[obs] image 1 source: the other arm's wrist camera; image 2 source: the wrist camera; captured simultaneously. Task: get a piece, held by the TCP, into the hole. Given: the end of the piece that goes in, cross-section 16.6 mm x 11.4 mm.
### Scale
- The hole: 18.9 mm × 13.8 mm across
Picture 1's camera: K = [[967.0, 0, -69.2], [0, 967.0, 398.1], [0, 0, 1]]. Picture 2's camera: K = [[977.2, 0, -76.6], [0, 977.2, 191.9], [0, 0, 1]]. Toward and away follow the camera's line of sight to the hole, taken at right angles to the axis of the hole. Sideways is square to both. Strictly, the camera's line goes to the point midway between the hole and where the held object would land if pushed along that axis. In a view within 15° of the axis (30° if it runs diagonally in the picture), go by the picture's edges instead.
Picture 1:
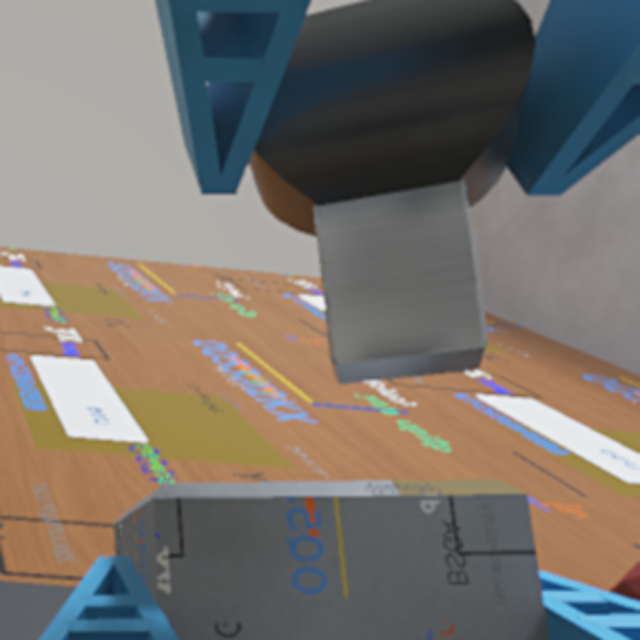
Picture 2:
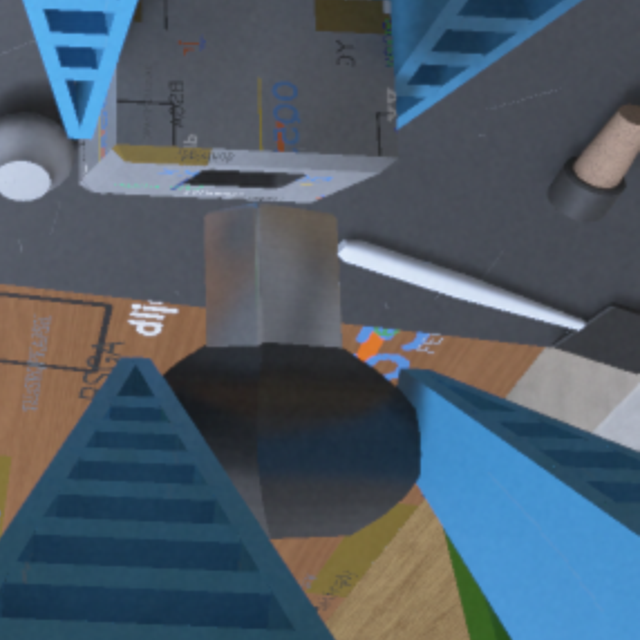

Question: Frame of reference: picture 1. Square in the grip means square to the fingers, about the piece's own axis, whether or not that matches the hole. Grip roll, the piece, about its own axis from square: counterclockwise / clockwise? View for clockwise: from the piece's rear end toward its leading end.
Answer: Clockwise
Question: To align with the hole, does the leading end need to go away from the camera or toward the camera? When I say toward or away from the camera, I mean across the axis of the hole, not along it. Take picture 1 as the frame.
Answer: Away
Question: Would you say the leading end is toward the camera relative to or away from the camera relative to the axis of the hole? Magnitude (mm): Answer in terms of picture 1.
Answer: Toward, 22.6 mm
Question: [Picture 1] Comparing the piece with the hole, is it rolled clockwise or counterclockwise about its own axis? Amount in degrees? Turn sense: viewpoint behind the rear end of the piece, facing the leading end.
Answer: Clockwise, 24°
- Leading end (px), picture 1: (407, 367)
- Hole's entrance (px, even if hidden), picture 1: (291, 492)
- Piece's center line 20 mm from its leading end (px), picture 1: (387, 213)
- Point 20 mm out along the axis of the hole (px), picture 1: (278, 358)
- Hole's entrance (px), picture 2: (242, 179)
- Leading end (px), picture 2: (269, 213)
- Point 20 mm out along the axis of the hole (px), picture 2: (245, 288)
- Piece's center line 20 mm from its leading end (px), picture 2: (273, 345)
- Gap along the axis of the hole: 11.2 mm
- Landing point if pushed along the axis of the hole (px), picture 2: (267, 142)
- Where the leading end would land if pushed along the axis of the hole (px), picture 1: (419, 459)
